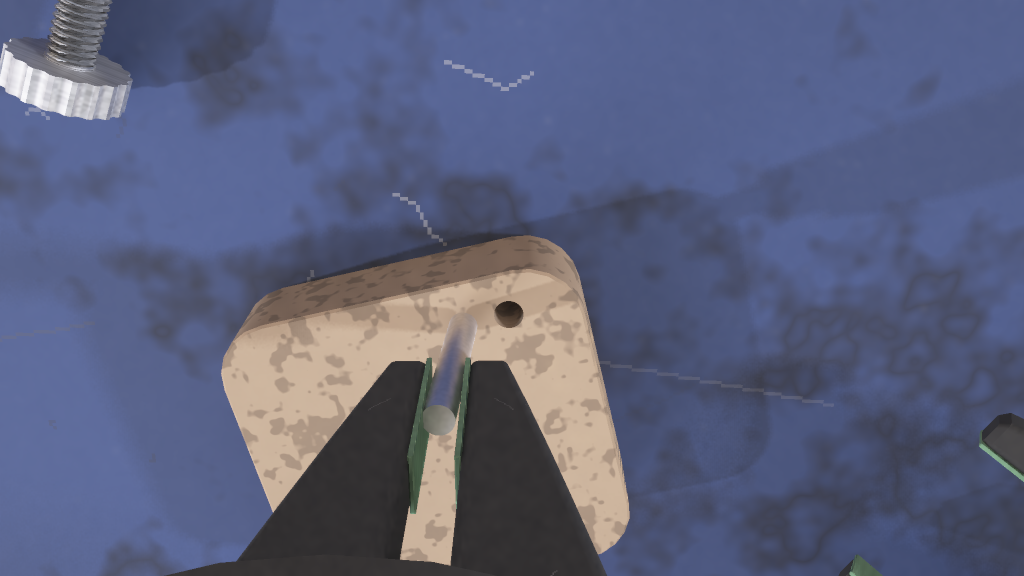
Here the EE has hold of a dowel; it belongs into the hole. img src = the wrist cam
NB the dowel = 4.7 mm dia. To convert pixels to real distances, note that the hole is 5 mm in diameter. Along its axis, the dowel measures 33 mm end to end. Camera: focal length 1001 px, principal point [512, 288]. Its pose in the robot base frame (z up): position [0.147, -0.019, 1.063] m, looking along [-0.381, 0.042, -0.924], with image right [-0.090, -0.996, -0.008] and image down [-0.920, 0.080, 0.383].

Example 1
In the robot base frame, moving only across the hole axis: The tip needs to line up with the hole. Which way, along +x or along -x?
+x

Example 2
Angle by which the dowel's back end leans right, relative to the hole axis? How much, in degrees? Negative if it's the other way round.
-3

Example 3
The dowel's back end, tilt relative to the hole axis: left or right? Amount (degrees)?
left, 3 degrees

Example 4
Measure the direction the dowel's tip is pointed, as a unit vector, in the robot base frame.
[-0.03, -0.05, -1.00]

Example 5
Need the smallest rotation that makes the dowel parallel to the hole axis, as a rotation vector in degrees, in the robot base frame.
[3, -2, 0]

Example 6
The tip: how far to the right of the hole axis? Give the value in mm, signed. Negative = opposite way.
-7.4

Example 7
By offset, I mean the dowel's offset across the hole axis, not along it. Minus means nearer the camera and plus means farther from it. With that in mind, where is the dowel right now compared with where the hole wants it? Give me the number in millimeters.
+1.9 mm

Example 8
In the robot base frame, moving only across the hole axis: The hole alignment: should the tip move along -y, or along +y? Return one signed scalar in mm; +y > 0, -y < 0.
-7.7

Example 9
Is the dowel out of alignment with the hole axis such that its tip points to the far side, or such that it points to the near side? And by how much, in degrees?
far side, 1 degree
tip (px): [463, 325]
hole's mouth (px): [508, 314]
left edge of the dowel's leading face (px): [449, 324]
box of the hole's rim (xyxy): [494, 301, 523, 327]
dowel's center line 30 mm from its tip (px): [440, 410]
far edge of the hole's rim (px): [507, 327]
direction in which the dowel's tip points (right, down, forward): [0.06, -0.36, 0.93]
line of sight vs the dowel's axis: 24 degrees
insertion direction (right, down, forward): [0.01, -0.38, 0.92]
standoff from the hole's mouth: 1.7 mm
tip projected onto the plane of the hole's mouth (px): [463, 321]
